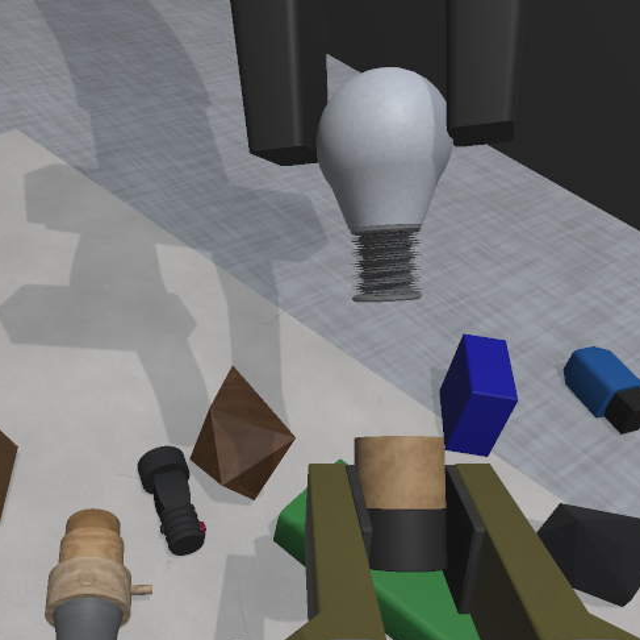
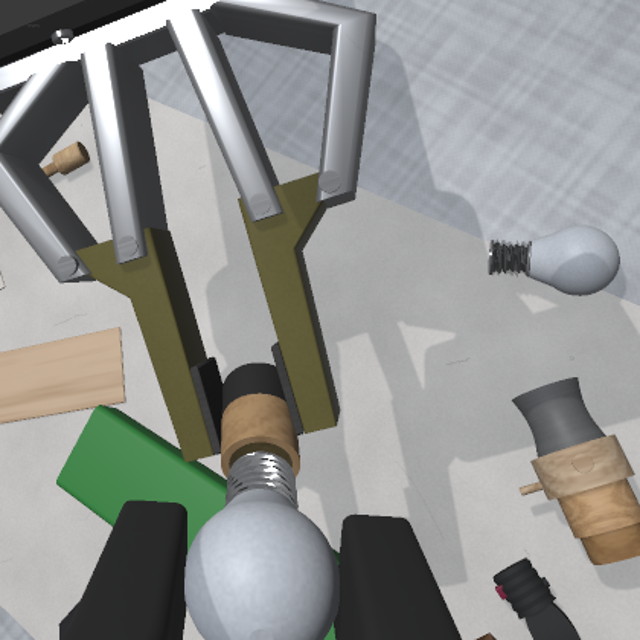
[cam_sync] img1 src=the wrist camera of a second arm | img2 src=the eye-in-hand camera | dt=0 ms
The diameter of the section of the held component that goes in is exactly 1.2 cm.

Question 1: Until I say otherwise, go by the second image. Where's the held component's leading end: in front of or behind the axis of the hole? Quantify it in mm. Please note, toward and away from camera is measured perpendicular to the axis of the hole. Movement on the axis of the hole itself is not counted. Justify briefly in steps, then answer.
The second image: leading end at (261, 480), hole at (260, 464)
The first image: leading end at (386, 300), hole at (398, 438)
Let g be the gap along the axis, d the offset away from the second image's camera, and s the offset to the right in the second image
s ≈ 0.0 mm
In the second image it looks 2.6 mm out along the axis: 0.73 g + 0.68 d = 2.6
In the first image it looks 23.1 mm out along the axis: 1.0 g - 0.05 d = 23.1
Solving: g = 22.1 mm, d = -19.9 mm
Final answer: 19.9 mm in front

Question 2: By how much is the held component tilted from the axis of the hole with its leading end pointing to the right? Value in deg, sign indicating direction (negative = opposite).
+1

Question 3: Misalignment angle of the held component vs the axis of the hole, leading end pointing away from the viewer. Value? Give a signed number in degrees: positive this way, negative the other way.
+16
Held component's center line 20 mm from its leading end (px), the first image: (384, 176)
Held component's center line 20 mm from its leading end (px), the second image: (261, 555)
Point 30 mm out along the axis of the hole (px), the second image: (265, 591)
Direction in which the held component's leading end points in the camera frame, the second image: [0.09, -0.30, 0.95]
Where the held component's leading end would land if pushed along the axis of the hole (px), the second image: (258, 393)
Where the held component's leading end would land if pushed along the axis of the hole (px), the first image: (389, 432)
